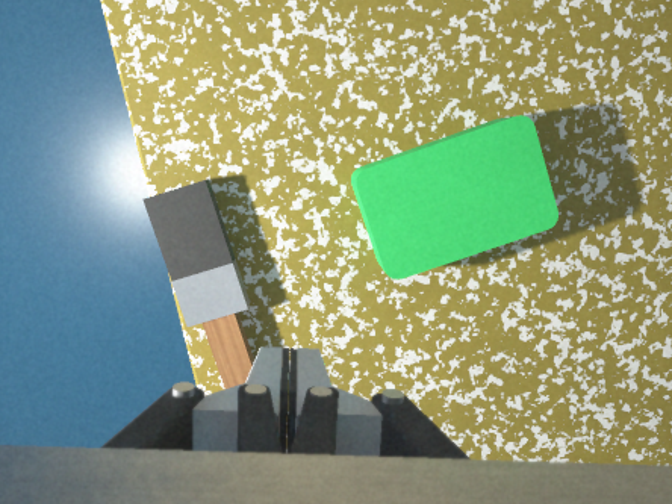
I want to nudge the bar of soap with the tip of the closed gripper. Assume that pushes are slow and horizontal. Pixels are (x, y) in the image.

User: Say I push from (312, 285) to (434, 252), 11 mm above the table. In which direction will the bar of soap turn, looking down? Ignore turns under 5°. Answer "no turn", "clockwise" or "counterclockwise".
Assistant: counterclockwise
